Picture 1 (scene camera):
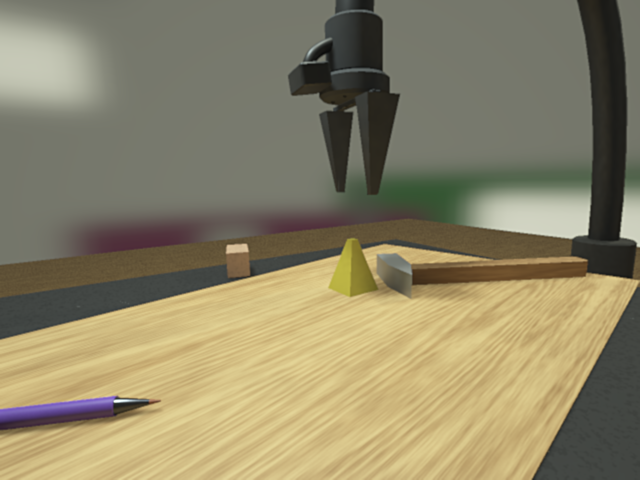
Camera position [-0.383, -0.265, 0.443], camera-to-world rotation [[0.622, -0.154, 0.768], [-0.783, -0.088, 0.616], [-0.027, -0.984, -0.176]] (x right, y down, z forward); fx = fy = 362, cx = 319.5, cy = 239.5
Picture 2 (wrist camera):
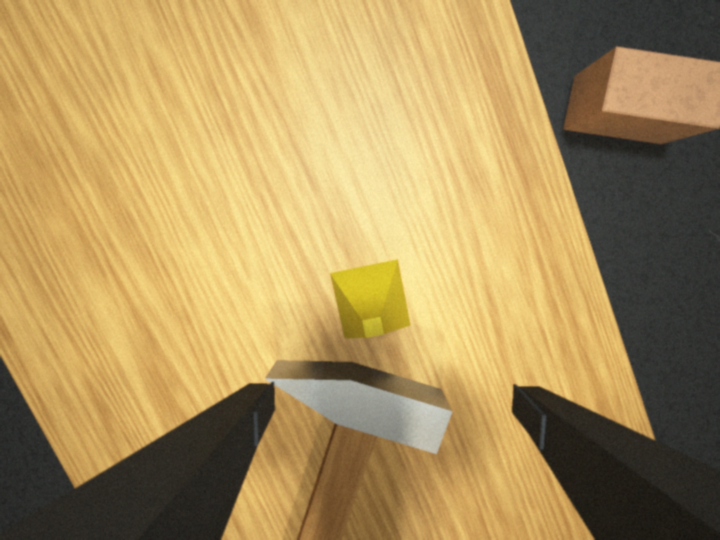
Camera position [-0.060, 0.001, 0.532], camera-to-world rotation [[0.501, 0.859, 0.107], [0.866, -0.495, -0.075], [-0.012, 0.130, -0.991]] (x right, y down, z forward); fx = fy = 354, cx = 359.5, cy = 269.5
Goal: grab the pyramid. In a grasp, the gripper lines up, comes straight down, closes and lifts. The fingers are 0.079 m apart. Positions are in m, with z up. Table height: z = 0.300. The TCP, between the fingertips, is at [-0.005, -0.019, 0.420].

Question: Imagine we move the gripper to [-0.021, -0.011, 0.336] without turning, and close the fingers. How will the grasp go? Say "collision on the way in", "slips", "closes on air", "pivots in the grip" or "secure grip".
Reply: secure grip

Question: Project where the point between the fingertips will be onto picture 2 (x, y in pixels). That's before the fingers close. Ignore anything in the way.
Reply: [380, 294]

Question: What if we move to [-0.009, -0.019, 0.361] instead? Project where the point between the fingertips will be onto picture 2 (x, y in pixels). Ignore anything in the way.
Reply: [379, 332]

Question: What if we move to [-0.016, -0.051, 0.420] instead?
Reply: [294, 415]

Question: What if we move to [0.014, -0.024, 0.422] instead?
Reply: [408, 454]

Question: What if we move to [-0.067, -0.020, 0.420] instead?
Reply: [295, 237]

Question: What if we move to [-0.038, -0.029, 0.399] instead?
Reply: [323, 313]

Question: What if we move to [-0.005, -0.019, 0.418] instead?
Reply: [392, 393]

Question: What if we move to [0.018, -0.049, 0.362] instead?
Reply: [355, 405]

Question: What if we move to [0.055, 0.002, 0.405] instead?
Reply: [514, 479]
